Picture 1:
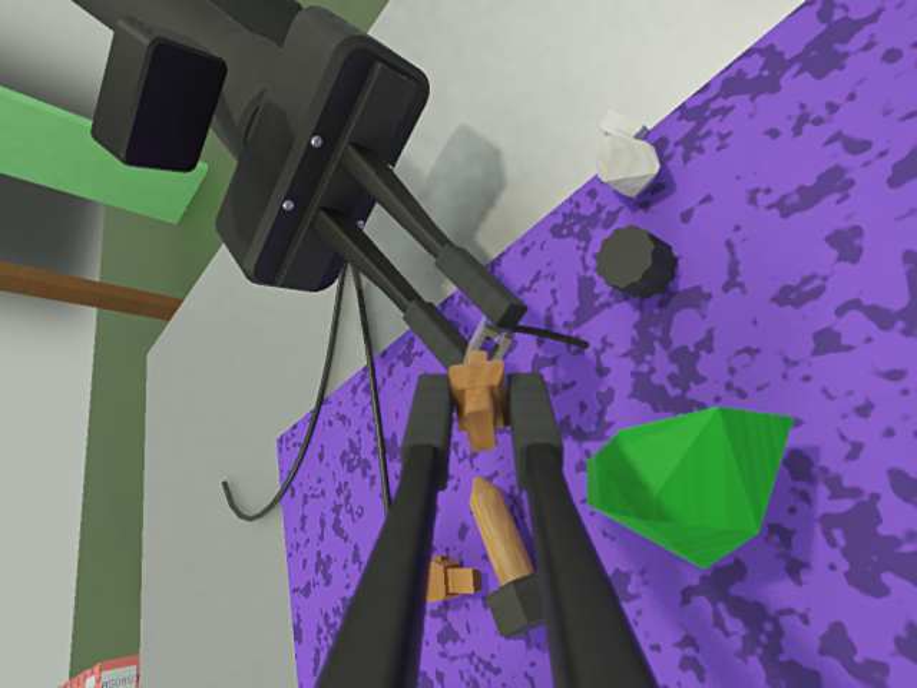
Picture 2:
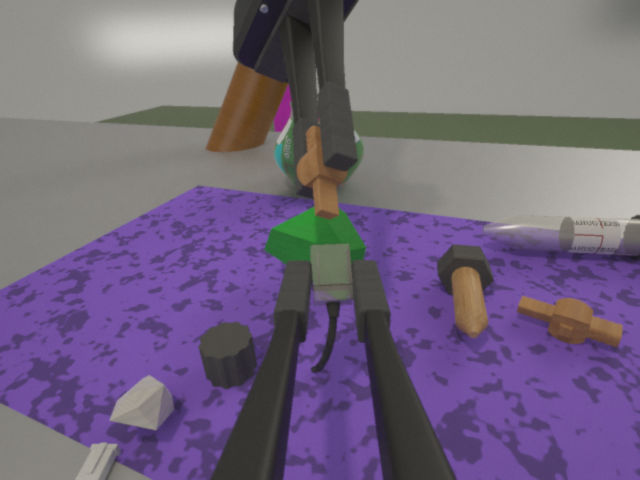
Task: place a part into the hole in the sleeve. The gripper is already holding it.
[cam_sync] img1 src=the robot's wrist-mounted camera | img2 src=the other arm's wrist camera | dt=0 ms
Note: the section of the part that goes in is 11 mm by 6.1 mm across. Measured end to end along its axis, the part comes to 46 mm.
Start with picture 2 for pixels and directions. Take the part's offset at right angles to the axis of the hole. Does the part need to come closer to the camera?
No.
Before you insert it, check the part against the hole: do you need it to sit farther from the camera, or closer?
Farther
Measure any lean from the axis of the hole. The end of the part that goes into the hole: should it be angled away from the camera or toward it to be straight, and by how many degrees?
Away from the camera, 4°
